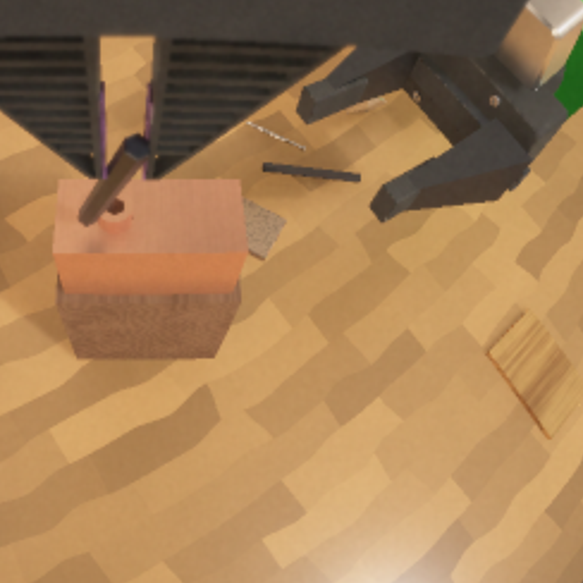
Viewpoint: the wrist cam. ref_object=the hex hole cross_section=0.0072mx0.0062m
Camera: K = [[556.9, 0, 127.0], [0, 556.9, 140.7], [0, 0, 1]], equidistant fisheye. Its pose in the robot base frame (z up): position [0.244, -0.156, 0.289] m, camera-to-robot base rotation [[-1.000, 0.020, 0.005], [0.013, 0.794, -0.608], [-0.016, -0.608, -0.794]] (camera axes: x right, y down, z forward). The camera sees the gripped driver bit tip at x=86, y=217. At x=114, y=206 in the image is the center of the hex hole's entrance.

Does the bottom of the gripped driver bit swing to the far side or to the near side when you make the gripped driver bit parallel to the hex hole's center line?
near side

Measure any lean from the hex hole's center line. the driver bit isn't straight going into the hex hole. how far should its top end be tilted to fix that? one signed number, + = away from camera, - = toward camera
+17°

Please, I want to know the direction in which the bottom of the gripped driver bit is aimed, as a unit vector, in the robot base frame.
[0.25, -0.27, -0.93]

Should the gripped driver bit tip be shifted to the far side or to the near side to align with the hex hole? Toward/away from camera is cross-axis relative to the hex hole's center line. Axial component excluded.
far side

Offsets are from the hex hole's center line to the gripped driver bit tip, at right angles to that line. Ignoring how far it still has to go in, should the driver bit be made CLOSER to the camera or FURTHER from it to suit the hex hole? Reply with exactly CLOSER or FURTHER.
FURTHER

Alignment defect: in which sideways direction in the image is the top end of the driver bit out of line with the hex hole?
Right

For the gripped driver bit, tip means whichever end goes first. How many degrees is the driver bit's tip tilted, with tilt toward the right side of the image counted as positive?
-12°

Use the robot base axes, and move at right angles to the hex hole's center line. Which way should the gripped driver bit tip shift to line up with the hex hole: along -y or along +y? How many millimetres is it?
5.3 mm -y

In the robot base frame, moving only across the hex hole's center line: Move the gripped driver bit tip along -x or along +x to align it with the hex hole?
-x

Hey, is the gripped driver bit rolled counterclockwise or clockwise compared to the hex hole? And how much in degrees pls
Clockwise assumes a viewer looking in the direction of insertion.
Hard to tell from this view: probably between 9° clockwise and 24° counterclockwise. A closer look or another angle would help.

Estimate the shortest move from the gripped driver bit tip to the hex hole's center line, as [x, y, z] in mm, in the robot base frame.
[-8.8, -5.3, 0.0]

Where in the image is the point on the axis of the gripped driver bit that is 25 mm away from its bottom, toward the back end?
x=101, y=196

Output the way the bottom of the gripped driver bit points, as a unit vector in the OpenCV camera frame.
[-0.23, 0.36, 0.90]

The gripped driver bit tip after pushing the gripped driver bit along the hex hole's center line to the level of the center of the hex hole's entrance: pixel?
x=87, y=220

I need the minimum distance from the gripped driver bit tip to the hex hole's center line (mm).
10.3
